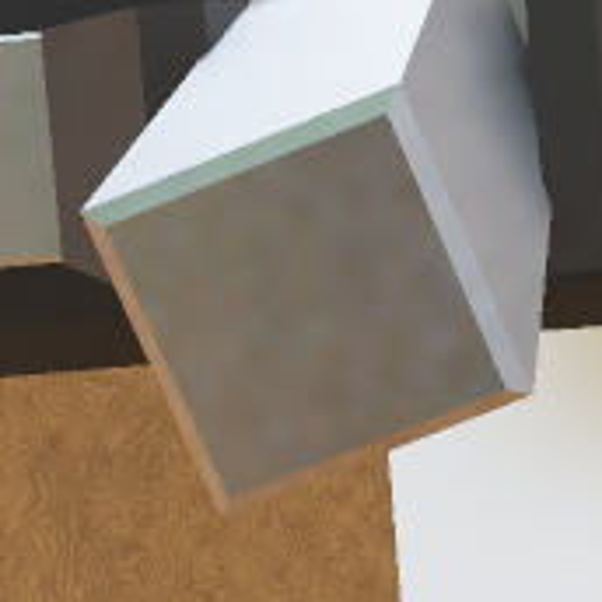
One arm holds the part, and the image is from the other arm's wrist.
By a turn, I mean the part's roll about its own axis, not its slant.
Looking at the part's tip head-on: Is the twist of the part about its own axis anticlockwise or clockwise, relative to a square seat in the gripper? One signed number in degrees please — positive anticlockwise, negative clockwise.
17

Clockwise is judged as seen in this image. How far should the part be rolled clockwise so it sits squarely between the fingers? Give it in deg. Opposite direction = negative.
17

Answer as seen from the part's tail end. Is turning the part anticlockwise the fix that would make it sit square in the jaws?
yes

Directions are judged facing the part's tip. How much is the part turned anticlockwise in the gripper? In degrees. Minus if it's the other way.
17
